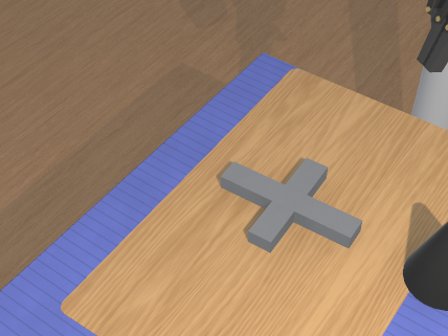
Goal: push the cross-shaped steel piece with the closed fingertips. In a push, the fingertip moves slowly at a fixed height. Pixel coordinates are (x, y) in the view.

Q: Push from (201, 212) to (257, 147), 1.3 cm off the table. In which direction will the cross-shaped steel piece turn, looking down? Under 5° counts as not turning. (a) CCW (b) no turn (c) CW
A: c
